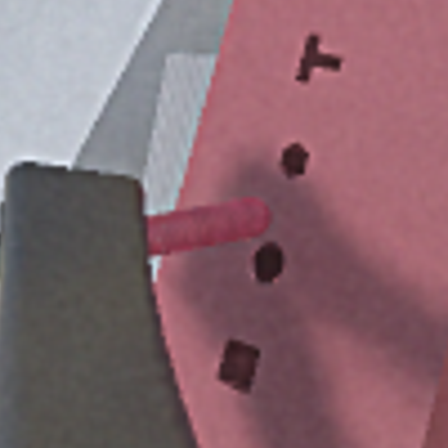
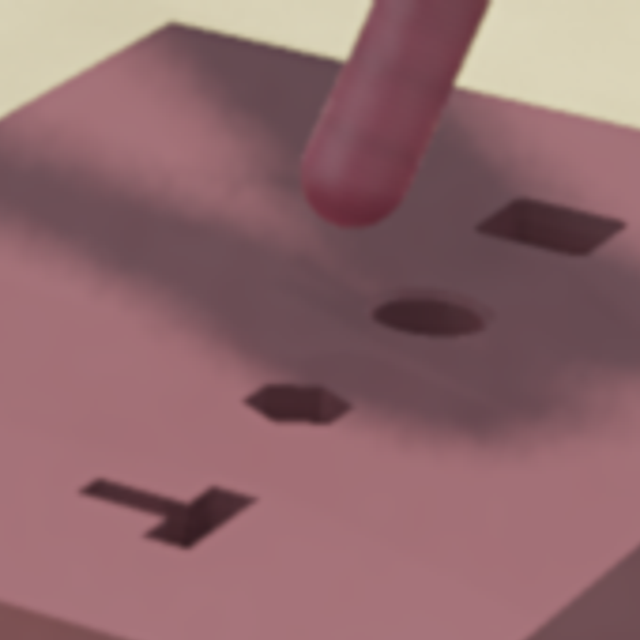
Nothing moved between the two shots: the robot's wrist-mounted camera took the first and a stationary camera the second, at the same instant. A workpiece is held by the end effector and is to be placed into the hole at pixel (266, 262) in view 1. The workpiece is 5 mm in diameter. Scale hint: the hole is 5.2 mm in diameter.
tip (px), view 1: [266, 214]
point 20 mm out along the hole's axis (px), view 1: [161, 235]
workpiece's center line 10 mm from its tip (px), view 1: [201, 226]
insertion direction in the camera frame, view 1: [0.72, 0.29, 0.63]
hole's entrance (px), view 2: [429, 311]
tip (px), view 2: [333, 223]
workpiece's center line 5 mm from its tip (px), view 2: [378, 121]
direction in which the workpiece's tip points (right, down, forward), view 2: [-0.35, 0.89, 0.30]
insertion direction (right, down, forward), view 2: [0.00, 0.86, 0.51]
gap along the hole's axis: 0.0056 m
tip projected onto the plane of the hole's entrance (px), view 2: [319, 337]
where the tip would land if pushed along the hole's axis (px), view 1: [294, 221]

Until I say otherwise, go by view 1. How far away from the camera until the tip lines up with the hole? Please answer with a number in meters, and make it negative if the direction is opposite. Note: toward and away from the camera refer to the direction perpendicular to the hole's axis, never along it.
+0.0030

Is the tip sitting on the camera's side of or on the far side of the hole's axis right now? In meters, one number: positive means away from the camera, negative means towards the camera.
-0.0030

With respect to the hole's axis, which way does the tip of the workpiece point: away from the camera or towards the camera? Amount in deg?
11 deg towards

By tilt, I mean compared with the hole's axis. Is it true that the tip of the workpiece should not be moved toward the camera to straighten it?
Yes

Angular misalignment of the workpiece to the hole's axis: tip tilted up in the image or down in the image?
up

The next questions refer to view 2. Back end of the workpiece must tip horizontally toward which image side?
Left

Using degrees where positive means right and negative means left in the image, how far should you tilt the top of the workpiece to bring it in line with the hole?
-17°

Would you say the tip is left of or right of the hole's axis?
left
